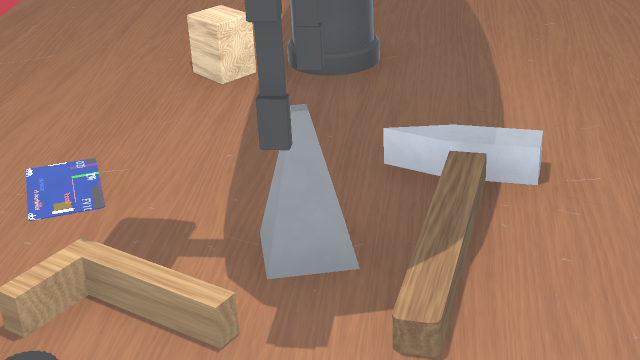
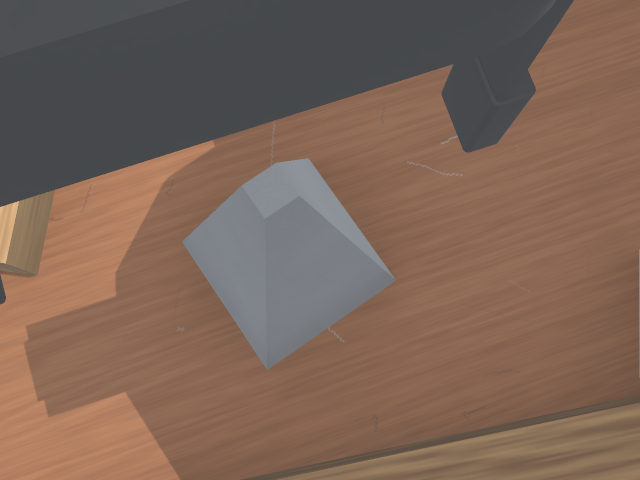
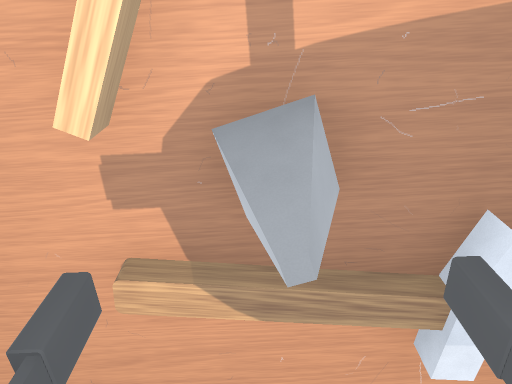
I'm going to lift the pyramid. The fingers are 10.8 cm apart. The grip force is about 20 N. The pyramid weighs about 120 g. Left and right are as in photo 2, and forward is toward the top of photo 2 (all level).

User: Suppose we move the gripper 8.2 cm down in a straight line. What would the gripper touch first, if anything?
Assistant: Nothing
